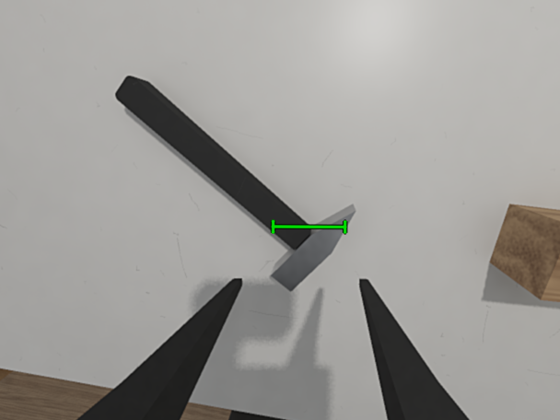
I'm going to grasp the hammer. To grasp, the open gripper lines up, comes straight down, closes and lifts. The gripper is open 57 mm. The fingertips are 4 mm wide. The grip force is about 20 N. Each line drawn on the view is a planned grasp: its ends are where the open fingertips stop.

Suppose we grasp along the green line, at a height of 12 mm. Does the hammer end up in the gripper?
No.
